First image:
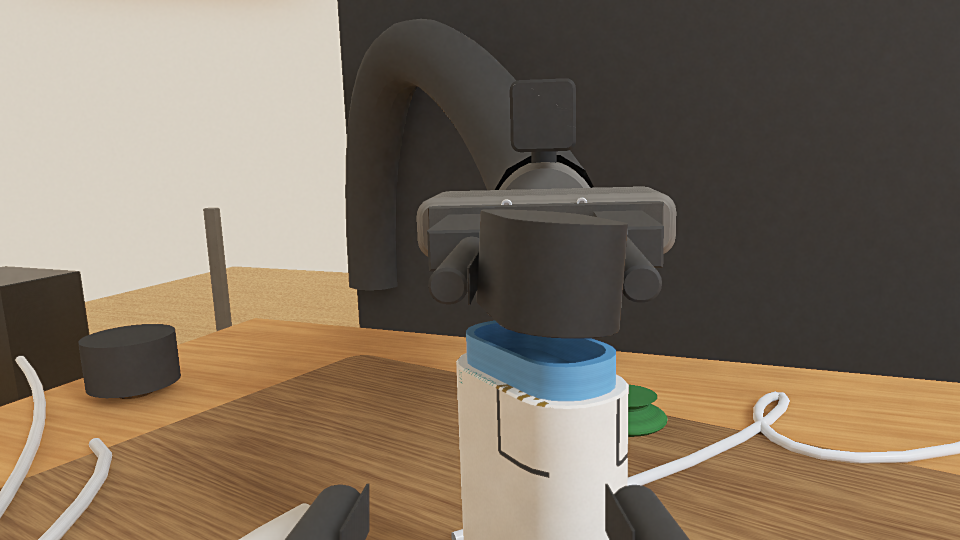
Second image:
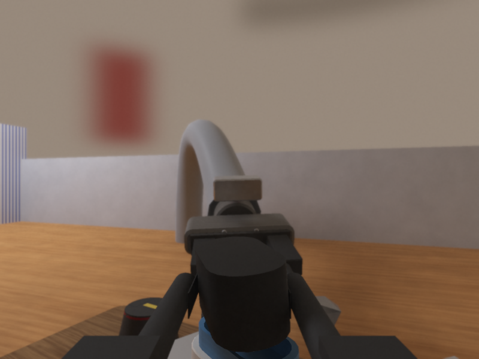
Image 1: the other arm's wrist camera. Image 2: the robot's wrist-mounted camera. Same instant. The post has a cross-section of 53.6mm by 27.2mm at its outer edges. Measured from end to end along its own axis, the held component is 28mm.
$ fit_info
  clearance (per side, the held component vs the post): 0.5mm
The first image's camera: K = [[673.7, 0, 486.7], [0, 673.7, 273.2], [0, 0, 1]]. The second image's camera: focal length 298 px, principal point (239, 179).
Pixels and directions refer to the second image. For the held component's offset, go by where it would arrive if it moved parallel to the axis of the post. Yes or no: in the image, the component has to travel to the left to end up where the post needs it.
No
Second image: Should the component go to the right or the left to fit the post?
It should go to the right.
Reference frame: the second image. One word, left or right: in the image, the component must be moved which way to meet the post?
right
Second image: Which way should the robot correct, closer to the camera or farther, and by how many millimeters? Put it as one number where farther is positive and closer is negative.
-2.1 mm
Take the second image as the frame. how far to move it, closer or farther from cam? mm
closer, 2.1 mm
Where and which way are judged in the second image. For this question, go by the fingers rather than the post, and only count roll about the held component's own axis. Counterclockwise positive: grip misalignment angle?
+17°
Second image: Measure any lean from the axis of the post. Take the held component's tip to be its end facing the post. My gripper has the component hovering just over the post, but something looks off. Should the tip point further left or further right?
Further left.
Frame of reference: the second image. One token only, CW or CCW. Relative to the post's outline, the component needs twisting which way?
CCW
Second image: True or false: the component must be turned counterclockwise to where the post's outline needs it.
True
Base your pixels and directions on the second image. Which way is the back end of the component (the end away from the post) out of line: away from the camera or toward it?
Toward it
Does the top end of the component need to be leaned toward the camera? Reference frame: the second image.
No
